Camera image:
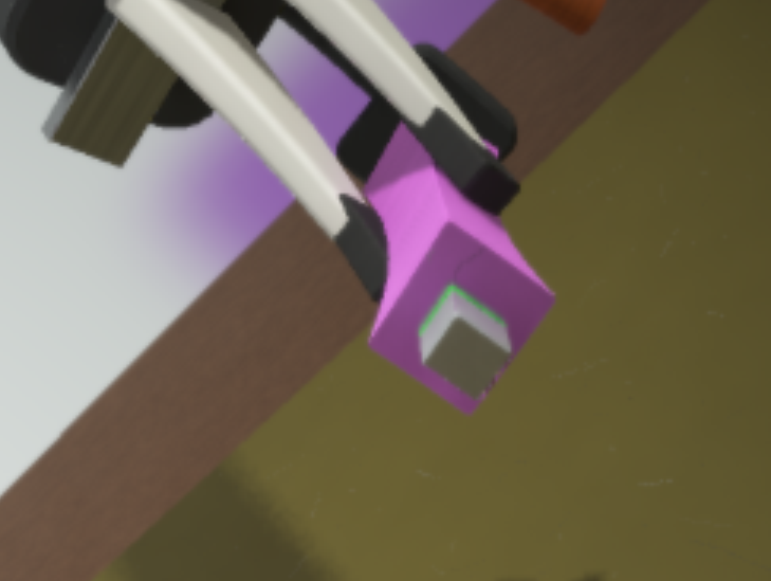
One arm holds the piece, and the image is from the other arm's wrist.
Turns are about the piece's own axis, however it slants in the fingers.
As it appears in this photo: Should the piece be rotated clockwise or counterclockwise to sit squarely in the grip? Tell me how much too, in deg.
7° clockwise
